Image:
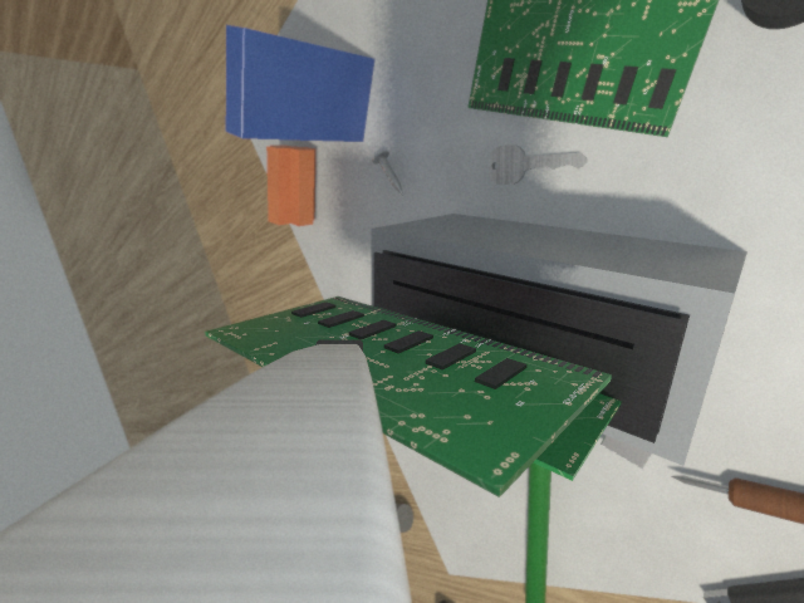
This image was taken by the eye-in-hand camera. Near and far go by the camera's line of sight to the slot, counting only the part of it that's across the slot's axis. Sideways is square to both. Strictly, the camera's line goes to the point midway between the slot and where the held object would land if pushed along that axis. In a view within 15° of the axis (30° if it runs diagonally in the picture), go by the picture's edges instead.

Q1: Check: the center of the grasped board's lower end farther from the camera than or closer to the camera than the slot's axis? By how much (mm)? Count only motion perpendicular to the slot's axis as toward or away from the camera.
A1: 6 mm closer
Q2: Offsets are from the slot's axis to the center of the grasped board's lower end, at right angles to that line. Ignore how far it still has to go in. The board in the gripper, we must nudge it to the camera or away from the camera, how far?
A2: Away from the camera, 6 mm.
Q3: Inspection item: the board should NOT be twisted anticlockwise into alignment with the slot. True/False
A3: True
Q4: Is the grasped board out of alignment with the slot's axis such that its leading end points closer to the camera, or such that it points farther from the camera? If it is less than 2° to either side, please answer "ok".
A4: ok
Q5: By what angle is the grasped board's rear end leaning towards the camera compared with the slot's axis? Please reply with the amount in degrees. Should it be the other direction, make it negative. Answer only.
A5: -1.3
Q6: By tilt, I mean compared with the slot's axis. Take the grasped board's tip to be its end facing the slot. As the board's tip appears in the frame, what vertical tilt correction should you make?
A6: Tip tilted up
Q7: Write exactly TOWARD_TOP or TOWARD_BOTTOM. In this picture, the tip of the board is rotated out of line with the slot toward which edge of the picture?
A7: TOWARD_BOTTOM
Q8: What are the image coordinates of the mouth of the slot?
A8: [491, 308]
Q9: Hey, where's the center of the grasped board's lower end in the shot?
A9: [442, 328]
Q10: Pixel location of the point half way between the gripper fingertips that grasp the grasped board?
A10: [341, 369]
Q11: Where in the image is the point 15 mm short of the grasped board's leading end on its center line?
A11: [409, 342]
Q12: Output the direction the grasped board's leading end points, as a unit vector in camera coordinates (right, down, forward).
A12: [0.68, -0.21, 0.71]
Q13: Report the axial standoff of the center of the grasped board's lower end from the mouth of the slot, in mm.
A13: 38
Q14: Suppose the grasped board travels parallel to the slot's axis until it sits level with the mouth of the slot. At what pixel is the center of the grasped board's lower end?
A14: [500, 297]
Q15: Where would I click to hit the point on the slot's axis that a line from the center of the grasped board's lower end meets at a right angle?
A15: [432, 340]
